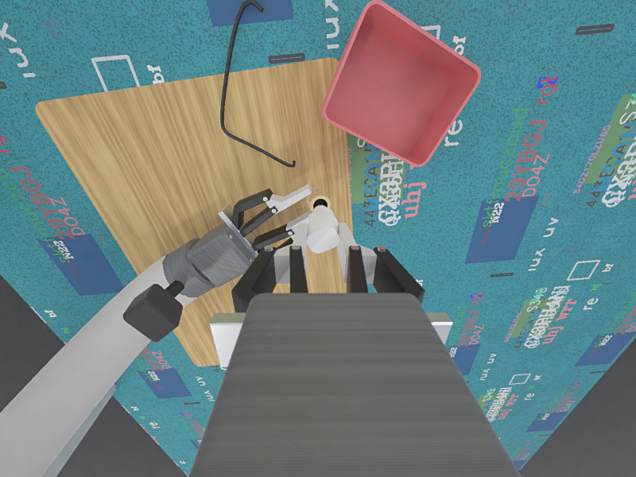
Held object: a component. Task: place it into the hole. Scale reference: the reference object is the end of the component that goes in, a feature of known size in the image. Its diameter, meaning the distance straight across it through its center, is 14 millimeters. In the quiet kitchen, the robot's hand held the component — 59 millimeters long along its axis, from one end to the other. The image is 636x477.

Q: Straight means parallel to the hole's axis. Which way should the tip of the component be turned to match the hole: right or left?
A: Left
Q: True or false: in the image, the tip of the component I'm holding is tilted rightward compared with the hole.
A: True
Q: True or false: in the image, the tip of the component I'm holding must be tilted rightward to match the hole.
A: False
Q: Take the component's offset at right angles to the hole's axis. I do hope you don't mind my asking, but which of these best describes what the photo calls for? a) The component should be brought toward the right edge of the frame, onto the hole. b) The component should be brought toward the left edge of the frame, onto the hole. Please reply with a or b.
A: a
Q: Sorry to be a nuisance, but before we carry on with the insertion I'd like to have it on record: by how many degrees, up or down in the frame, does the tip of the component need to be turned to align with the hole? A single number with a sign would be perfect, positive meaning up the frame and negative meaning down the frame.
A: -3°
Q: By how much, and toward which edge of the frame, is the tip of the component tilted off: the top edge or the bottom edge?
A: 3° toward the top edge
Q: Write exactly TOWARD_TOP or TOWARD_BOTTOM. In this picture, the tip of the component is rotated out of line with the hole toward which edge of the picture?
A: TOWARD_TOP
